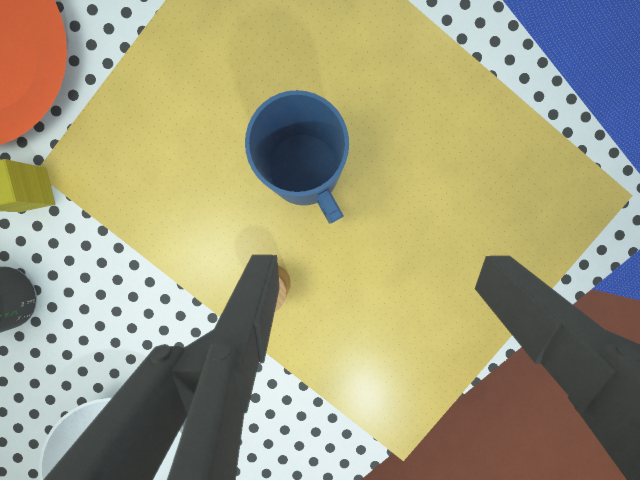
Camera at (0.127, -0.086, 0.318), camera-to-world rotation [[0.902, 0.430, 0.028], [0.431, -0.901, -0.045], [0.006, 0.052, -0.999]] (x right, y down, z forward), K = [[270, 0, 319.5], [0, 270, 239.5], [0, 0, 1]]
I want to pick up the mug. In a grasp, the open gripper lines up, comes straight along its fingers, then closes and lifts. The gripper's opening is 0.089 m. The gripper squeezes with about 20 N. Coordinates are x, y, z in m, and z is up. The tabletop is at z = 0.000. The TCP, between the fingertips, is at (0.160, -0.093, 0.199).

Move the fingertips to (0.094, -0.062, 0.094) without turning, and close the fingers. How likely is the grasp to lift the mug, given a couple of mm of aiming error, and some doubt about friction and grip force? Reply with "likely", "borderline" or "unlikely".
borderline

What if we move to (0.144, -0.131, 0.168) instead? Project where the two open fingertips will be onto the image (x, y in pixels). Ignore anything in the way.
(232, 310) and (390, 310)

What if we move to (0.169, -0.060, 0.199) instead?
(329, 212) and (531, 213)

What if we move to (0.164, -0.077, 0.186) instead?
(302, 240) and (484, 241)

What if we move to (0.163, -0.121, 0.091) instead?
(286, 279) and (390, 280)

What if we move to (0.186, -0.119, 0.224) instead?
(303, 378) and (552, 379)

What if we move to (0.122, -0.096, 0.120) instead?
(245, 233) and (366, 234)

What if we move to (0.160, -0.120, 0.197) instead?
(254, 322) and (449, 323)

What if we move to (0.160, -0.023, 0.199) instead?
(348, 125) and (553, 126)
